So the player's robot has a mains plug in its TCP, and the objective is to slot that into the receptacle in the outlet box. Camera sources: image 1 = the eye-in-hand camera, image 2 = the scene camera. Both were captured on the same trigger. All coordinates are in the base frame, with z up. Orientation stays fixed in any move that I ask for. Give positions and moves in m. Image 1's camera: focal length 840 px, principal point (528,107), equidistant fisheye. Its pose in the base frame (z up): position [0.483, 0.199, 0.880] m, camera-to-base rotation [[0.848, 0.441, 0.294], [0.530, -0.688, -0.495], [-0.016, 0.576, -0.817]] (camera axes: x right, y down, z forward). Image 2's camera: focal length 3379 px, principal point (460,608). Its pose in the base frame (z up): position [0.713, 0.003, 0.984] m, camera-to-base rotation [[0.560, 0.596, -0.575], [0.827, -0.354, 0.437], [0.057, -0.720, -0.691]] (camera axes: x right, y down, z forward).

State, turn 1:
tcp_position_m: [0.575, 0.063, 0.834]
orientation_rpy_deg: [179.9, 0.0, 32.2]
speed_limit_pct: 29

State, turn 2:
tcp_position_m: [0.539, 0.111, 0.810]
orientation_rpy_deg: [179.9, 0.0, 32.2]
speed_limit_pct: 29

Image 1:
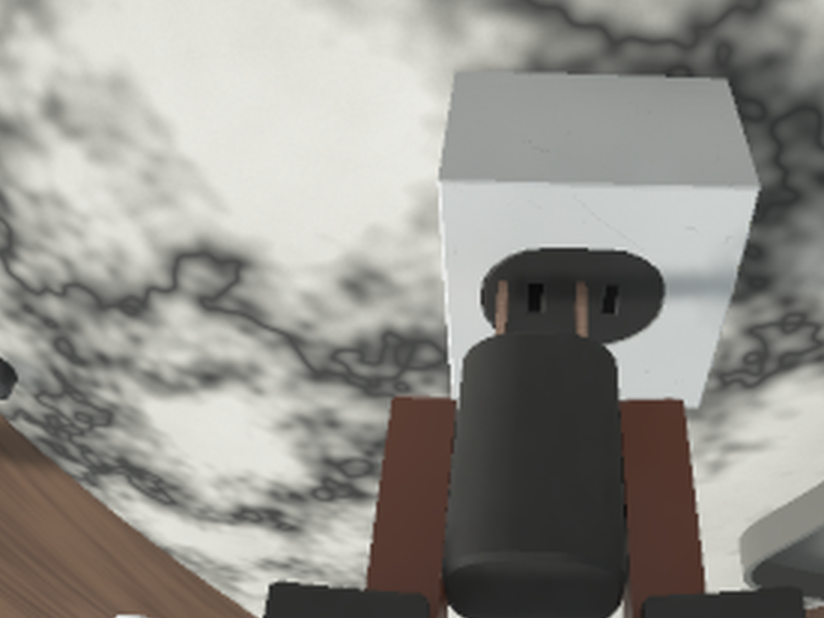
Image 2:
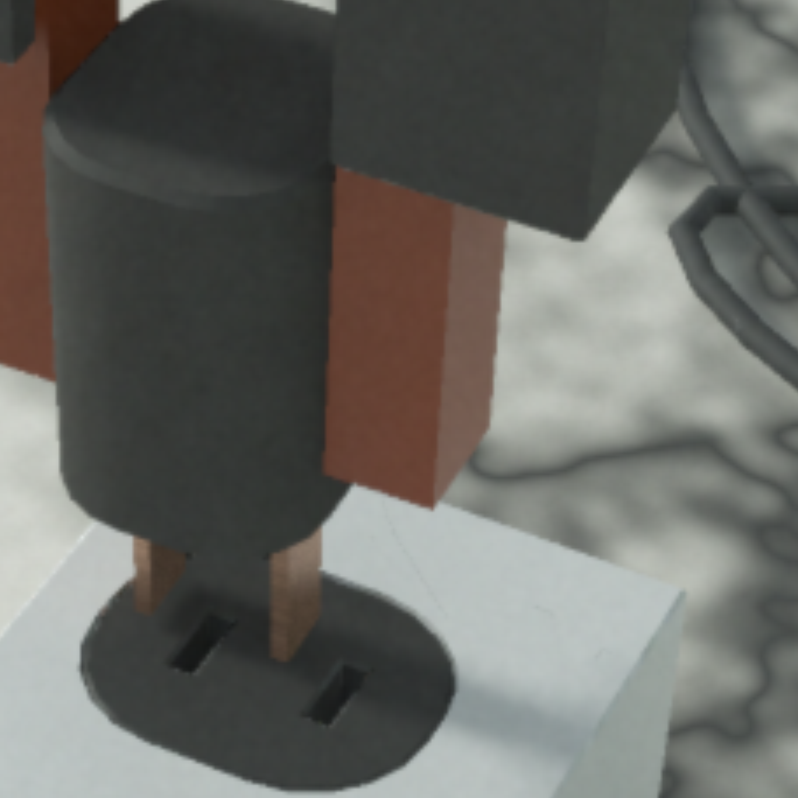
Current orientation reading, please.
[179.9, 0.0, 32.2]

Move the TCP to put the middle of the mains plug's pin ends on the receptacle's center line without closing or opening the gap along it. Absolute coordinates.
[0.545, 0.111, 0.810]

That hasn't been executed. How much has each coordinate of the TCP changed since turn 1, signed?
[-0.036, 0.048, -0.024]

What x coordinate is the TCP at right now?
0.539 m
